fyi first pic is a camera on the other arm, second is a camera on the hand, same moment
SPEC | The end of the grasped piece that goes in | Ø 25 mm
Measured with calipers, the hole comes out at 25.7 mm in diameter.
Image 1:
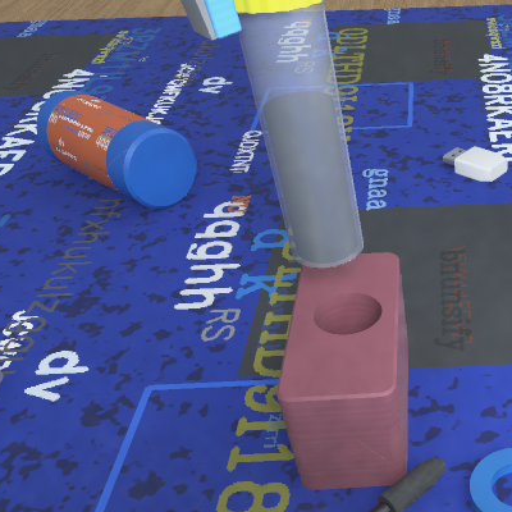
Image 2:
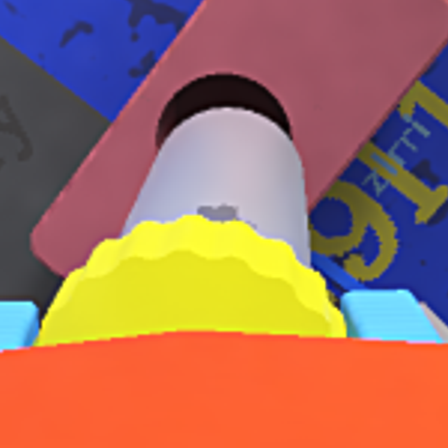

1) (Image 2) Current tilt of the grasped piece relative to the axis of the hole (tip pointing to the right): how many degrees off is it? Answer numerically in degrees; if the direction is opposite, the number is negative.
0
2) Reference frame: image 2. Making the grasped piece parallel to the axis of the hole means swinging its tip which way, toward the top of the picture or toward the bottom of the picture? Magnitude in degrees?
2 degrees down
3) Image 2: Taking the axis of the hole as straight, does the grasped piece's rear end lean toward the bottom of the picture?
yes
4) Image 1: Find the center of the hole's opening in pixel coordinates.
(347, 313)
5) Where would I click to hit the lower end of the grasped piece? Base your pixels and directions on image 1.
(328, 250)
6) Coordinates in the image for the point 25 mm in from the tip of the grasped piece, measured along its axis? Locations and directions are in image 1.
(315, 184)
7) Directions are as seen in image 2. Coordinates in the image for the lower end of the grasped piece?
(228, 181)
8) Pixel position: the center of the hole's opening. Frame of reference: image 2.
(223, 141)
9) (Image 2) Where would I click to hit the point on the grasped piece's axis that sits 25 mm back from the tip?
(221, 220)
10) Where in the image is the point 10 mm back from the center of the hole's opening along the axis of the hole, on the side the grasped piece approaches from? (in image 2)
(220, 150)
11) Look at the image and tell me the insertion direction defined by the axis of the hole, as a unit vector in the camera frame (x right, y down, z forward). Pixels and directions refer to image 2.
[0.09, -0.25, 0.97]
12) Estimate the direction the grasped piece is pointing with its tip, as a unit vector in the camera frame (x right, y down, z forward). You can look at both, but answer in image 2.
[0.08, -0.28, 0.96]
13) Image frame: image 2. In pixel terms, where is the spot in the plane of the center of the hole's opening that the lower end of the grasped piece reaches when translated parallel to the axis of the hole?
(235, 153)
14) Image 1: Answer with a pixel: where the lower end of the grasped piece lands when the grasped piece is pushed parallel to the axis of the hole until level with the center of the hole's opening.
(339, 312)
